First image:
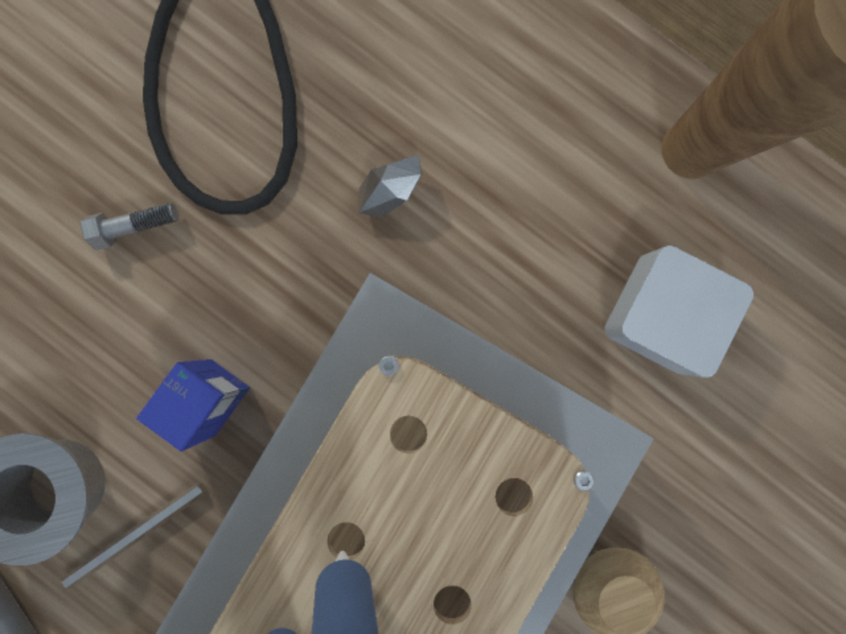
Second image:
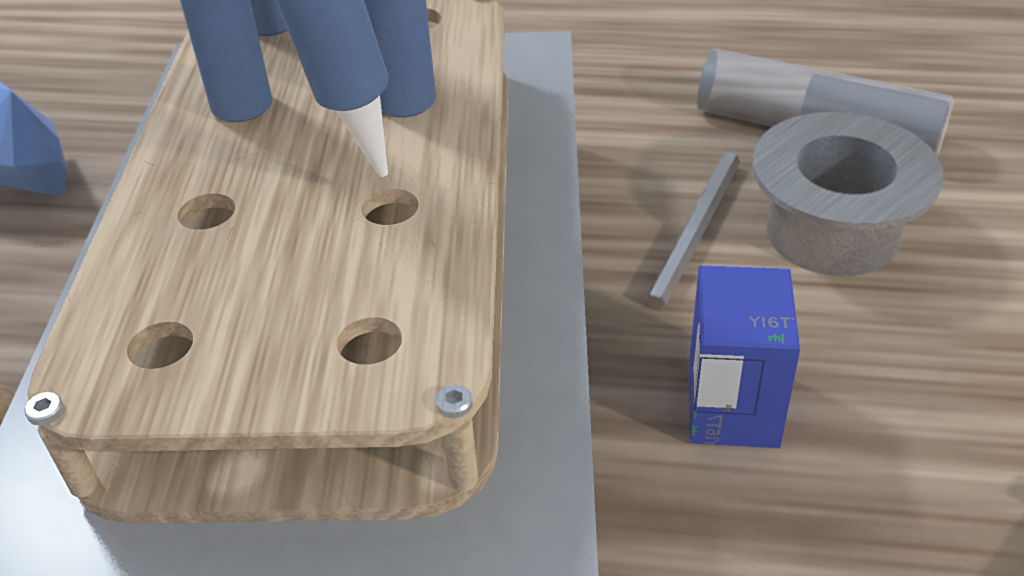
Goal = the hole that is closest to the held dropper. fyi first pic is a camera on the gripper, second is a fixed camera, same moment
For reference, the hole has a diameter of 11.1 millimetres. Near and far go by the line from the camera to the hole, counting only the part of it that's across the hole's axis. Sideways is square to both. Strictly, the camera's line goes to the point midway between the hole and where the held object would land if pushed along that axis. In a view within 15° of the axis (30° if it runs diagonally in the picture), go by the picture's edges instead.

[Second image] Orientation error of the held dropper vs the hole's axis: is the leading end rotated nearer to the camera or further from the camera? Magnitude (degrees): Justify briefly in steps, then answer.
Leading end at (383, 173)
30 mm back along its center line: (335, 41)
If it were straight, that would be at (361, 32)
The difference has a component of 3.6 px nearer to the camera
At about 2.98 px/mm, that's 3.6 / 2.98 = 1.2 mm
Its rear end leans asin(1.2 / 30) = 2° that way, so its leading end points further from the camera
Answer: further, 2°
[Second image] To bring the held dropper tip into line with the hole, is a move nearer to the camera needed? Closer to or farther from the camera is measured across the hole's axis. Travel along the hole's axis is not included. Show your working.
The second image: leading end at (383, 173), hole at (389, 206)
The first image: leading end at (342, 554), hole at (346, 541)
Let g be the gap along the axis, d the offset away from the second image's camera, and s the offset to the right in the second image
s ≈ -0.3 mm
In the second image it looks 6.3 mm out along the axis: 0.79 g + 0.62 d = 6.3
In the first image it looks 3.4 mm out along the axis: 0.36 g + 0.93 d + 0.03 s = 3.4
Solving: g = 7.3 mm, d = 0.8 mm
Answer: yes
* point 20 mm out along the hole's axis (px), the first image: (335, 569)
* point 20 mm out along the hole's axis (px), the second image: (376, 120)
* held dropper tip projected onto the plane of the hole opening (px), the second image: (388, 204)
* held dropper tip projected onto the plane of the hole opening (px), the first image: (346, 544)
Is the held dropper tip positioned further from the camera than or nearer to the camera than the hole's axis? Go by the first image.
further
